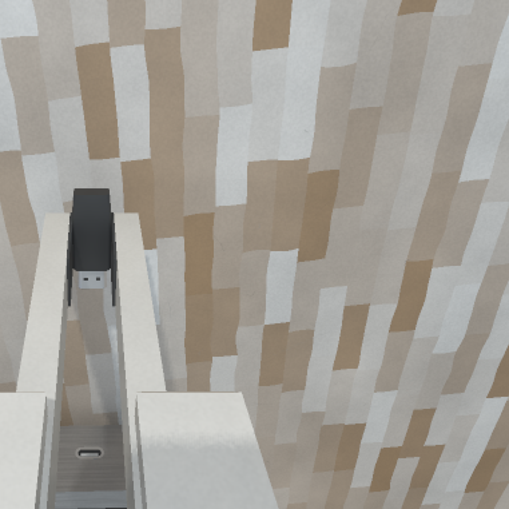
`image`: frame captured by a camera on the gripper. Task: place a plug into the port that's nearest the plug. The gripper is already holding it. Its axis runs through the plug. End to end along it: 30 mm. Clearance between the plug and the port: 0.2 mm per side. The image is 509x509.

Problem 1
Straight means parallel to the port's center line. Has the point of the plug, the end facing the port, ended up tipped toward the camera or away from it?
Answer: Toward the camera

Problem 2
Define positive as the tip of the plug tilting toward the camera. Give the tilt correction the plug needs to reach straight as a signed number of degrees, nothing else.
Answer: -7.9
